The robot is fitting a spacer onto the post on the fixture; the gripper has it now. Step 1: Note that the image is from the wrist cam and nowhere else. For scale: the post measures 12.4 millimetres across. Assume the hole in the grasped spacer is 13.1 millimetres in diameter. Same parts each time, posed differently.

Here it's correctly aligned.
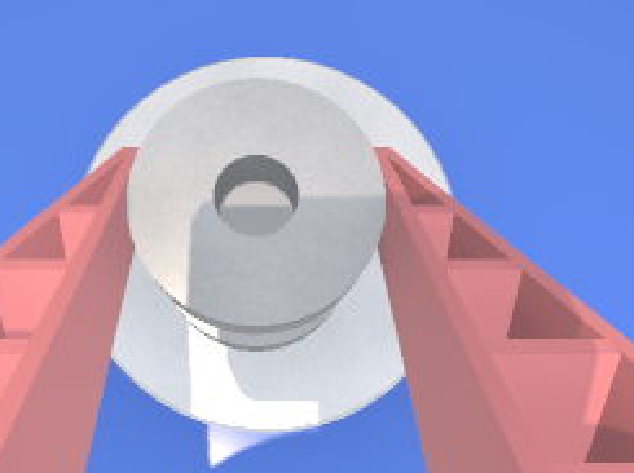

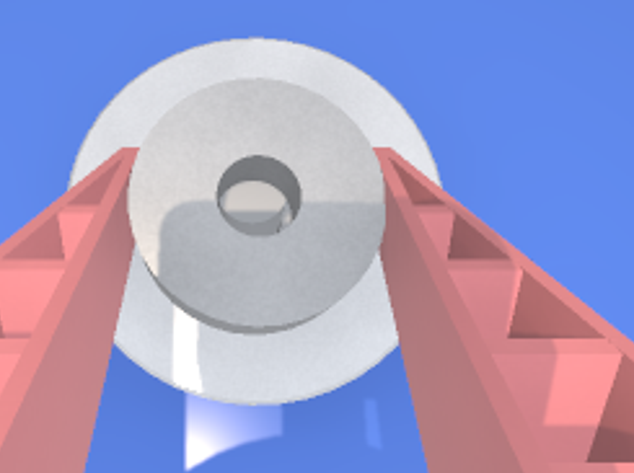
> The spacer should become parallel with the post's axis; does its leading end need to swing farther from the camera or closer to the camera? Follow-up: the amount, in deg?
0°
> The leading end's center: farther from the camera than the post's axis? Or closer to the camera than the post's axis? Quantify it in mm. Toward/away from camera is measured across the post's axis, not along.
closer, 5.3 mm
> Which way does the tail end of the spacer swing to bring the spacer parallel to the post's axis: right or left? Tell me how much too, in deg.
left, 2°

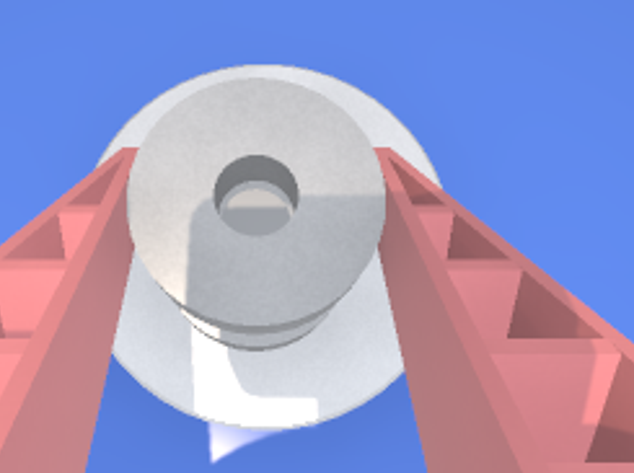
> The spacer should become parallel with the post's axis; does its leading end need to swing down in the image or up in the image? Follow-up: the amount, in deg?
0°
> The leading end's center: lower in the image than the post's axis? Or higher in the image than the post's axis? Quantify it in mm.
lower, 0.3 mm
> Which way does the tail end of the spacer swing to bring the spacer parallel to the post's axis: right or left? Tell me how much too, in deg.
0°

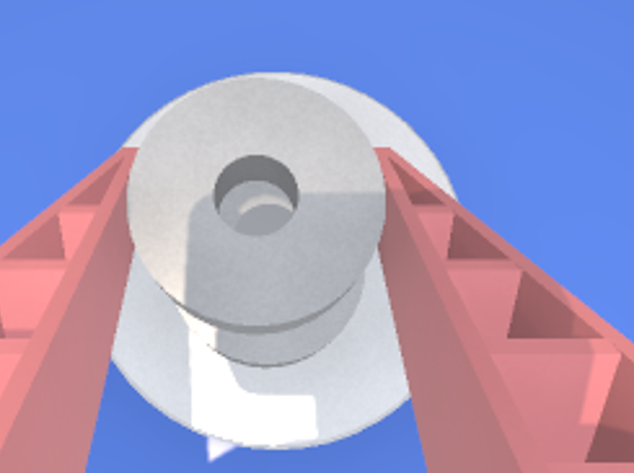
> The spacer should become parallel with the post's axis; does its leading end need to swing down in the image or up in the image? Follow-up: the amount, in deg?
0°
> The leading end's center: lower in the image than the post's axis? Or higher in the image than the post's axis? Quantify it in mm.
higher, 3.3 mm
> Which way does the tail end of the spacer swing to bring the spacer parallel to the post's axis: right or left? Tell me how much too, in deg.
0°

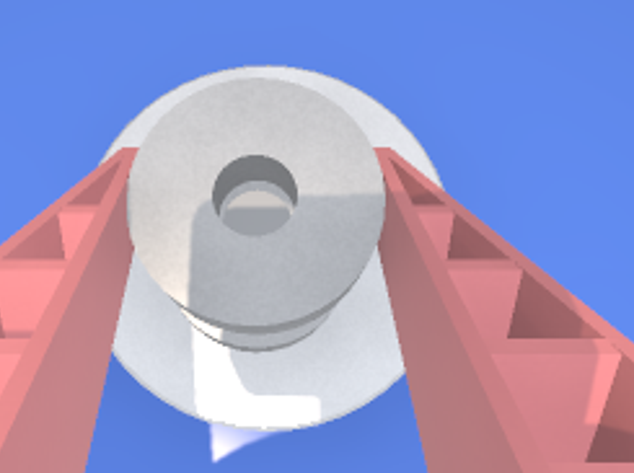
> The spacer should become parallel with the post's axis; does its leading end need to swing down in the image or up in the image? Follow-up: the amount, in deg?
0°
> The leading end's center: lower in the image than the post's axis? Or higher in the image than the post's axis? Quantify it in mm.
lower, 0.1 mm
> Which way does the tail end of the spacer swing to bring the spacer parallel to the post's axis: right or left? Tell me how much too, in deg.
right, 2°

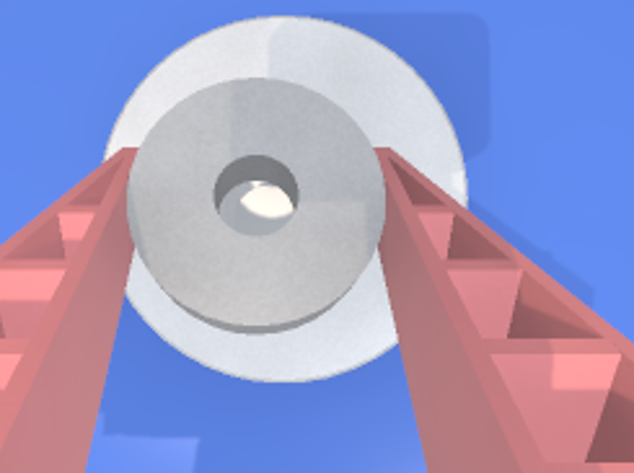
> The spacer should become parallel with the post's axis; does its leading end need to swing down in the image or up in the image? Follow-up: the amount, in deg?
up, 13°
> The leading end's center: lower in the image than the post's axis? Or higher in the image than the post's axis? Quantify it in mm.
higher, 0.2 mm
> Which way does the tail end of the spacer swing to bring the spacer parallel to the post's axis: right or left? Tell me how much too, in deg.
left, 2°

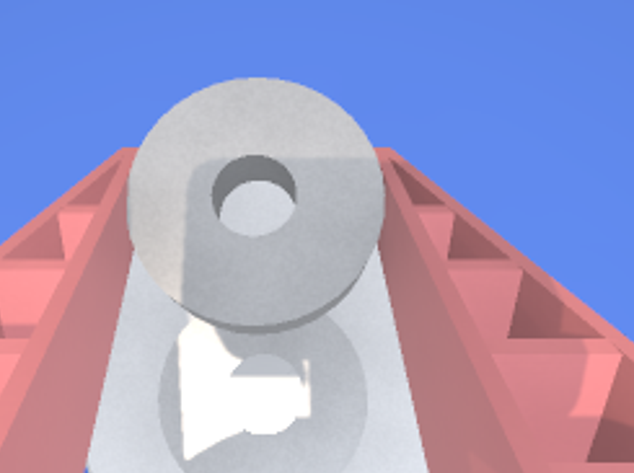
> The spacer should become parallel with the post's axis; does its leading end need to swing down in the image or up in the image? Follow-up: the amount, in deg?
0°
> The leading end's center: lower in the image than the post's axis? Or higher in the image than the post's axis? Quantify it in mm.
higher, 29.0 mm
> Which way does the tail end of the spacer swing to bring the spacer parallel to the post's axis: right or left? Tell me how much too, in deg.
right, 3°
